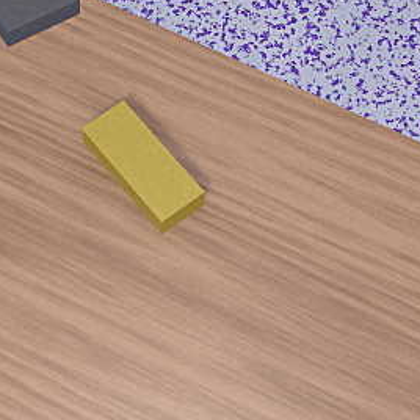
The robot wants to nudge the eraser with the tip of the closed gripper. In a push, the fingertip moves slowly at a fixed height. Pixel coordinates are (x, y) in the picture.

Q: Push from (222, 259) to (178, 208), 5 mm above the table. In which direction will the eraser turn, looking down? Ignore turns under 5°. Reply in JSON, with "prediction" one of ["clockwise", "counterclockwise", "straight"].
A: {"prediction": "straight"}
